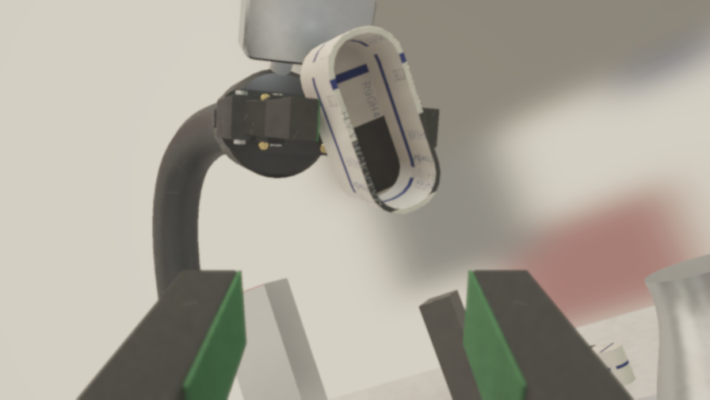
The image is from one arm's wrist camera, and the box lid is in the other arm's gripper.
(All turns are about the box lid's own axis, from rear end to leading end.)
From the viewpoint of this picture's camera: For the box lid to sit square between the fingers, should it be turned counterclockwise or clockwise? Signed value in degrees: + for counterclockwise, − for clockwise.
-24.7
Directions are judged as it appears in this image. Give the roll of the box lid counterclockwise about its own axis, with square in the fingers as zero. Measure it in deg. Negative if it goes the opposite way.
+24.7
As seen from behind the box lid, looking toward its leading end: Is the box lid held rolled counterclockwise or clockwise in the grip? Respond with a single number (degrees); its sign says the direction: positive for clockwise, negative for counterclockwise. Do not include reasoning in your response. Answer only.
+24.7
